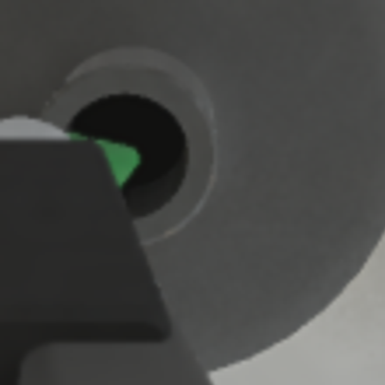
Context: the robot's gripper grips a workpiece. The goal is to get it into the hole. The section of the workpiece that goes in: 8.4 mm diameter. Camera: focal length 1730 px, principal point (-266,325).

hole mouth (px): (122,157)
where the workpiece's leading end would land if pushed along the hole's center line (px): (129,147)

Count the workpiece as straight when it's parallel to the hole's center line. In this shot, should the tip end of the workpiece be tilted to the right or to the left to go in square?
It should be tilted to the left.

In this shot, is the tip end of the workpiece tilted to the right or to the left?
It's tilted to the right.

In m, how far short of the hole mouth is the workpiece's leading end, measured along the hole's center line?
Unclear when looking along the axis: about 0.000 to 0.014 m. A look from the side would settle it.
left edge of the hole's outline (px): (57,155)

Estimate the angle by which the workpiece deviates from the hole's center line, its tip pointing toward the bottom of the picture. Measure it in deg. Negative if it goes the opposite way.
-0.7

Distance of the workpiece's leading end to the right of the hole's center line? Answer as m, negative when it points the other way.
0.000
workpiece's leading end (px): (126,158)

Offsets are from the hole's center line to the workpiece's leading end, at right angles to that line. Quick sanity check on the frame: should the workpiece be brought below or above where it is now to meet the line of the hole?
Below
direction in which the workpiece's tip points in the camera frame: [0.54, -0.21, 0.82]
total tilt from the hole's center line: 18.3°
